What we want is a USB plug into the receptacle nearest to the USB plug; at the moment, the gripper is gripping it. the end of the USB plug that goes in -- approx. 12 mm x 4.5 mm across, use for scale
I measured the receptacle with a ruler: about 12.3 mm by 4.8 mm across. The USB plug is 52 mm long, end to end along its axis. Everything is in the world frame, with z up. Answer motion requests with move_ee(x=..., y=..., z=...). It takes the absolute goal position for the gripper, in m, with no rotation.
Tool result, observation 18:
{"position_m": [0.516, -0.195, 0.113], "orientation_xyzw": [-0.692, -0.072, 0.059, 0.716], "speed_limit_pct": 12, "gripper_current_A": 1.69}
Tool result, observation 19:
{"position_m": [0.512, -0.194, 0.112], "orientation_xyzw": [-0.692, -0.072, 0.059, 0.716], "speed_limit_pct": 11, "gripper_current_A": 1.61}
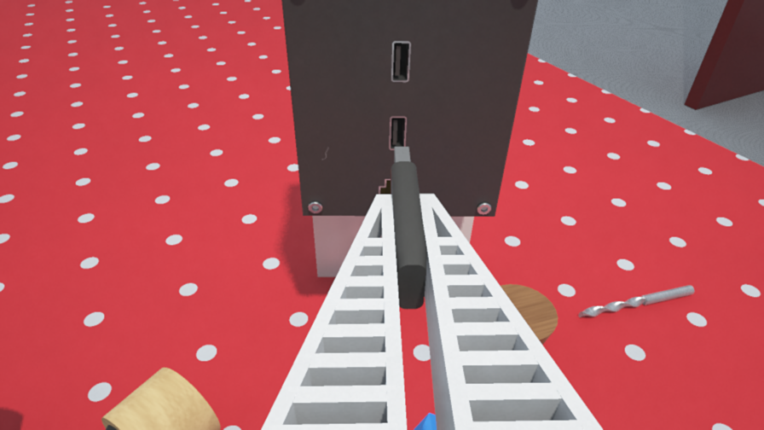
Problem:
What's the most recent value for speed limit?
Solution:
11%

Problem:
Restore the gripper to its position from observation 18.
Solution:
move_ee(x=0.516, y=-0.195, z=0.113)

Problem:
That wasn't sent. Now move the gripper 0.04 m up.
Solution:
move_ee(x=0.512, y=-0.194, z=0.152)
